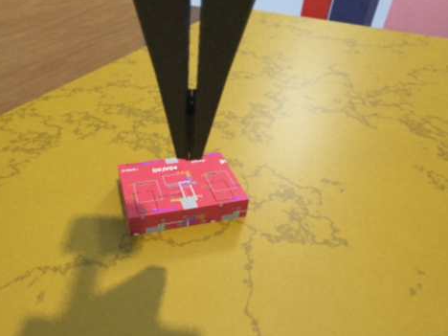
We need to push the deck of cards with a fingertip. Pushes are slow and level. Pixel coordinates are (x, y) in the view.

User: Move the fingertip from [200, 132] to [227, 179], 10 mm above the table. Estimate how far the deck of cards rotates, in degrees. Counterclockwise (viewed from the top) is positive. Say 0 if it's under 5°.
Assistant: -33
